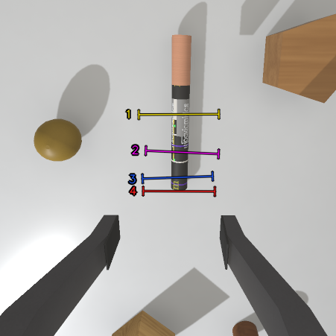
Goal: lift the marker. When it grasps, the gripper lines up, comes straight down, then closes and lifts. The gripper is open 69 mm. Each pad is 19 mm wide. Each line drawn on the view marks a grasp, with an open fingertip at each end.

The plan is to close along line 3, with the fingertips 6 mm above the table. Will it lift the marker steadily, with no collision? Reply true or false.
true
